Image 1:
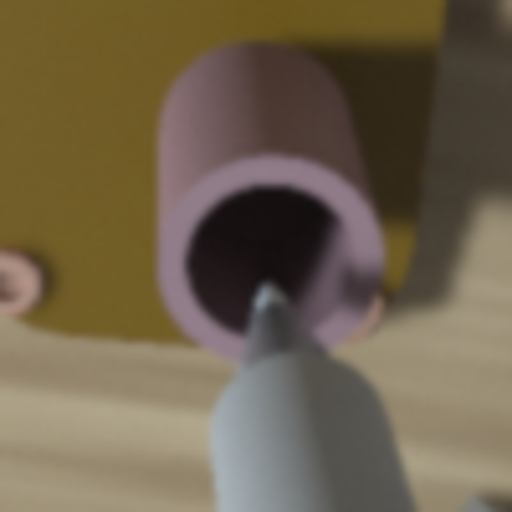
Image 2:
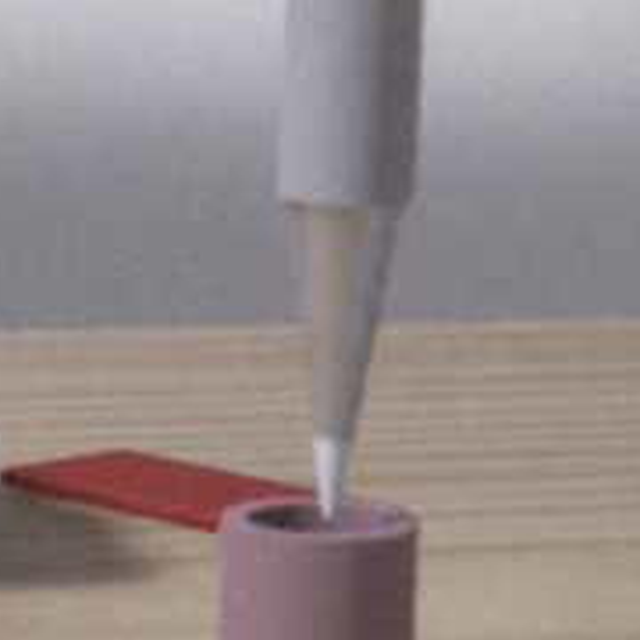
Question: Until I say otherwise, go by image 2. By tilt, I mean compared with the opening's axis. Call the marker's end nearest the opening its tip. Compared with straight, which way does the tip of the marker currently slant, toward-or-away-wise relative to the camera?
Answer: Toward the camera
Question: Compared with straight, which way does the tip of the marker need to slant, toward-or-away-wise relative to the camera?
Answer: Away from the camera
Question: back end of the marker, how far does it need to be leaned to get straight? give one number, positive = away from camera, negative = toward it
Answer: -1.8°
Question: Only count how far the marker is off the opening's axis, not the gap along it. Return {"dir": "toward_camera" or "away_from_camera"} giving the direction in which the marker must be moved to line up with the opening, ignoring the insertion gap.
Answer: {"dir": "away_from_camera"}
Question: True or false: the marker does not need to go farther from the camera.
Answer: False
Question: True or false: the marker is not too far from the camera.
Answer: True
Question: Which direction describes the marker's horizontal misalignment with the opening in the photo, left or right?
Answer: Right
